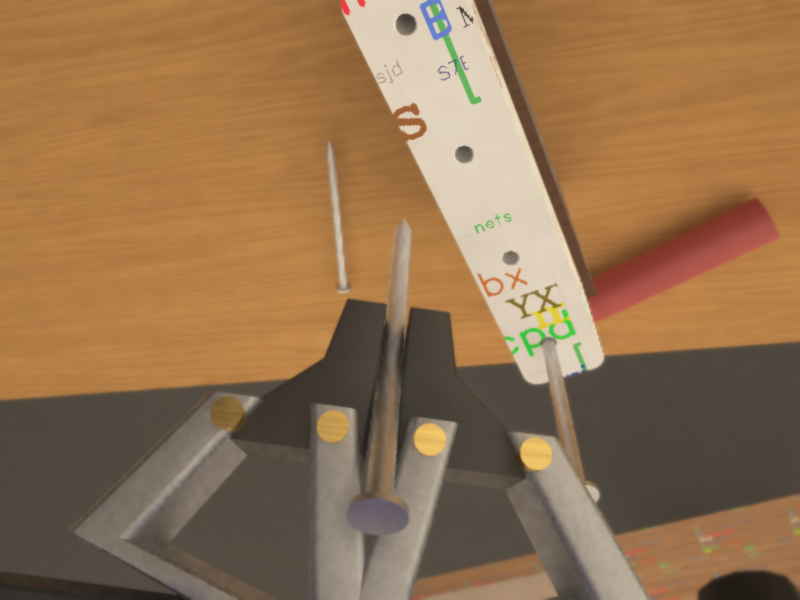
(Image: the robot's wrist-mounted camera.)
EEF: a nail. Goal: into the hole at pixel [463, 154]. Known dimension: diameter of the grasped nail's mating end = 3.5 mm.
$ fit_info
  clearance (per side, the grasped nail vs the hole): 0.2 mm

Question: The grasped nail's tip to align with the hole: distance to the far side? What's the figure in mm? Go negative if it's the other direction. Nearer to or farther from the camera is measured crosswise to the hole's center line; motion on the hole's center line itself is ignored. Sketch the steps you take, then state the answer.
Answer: Tip at [404, 219], hole at [463, 154]
Gap along the axis ≈ 8.3 mm
Pushed straight in, it lands at [406, 202]
Its miss has a component of 49.7 px to the far side
Scale that way ≈ 4.15 px/mm
Offset = 49.7 / 4.15 = 12.0 mm
=> -12.0

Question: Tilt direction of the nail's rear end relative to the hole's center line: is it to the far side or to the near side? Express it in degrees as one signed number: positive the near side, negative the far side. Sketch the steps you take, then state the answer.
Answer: Tip at [404, 219]
50 mm back along its center line: [389, 384]
If it were straight, that would be at [383, 378]
The difference has a component of 5.4 px to the far side
At about 4.78 px/mm, that's 5.4 / 4.78 = 1.1 mm
Its rear end leans asin(1.1 / 50) = 1° that way, so its tip points to the near side
=> -1

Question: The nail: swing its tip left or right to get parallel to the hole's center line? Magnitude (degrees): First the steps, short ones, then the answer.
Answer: Tip at [404, 219]
50 mm back along its center line: [389, 384]
If it were straight, that would be at [383, 378]
The difference has a component of 5.9 px right
At about 6.57 px/mm, that's 5.9 / 6.57 = 0.9 mm
Its rear end leans asin(0.9 / 50) = 1° that way, so its tip points left
=> Right, 1°

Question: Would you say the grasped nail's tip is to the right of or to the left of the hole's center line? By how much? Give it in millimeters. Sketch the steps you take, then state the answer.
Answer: Tip at [404, 219], hole at [463, 154]
Gap along the axis ≈ 8.3 mm
Pushed straight in, it lands at [406, 202]
Its miss has a component of 55.1 px left
Scale that way ≈ 4.49 px/mm
Offset = 55.1 / 4.49 = 12.3 mm
=> Left, 12.3 mm

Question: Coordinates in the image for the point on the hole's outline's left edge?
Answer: [454, 154]

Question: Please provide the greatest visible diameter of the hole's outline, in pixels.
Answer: 19 px

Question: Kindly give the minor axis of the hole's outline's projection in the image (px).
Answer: 17 px

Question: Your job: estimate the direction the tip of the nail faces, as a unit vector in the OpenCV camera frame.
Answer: [0.05, -0.61, 0.79]
